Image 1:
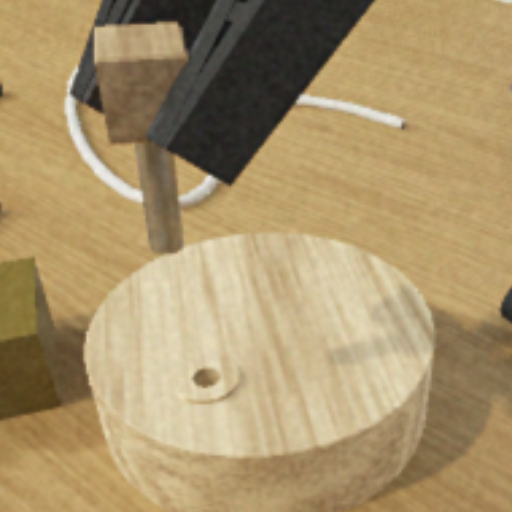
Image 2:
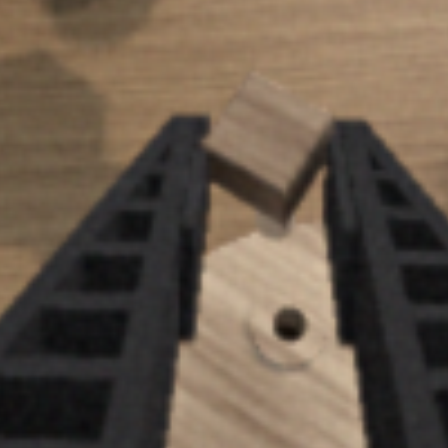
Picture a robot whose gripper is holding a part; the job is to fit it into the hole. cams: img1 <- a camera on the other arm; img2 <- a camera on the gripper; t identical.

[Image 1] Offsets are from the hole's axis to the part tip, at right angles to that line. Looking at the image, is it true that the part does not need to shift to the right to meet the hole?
No
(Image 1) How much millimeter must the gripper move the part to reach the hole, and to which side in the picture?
4.1 mm to the right
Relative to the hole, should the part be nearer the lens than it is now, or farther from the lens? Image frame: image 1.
Farther
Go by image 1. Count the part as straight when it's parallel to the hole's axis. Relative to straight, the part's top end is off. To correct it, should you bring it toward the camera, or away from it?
away
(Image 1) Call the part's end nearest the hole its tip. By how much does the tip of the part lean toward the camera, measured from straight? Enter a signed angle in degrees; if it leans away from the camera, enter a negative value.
-3.2°
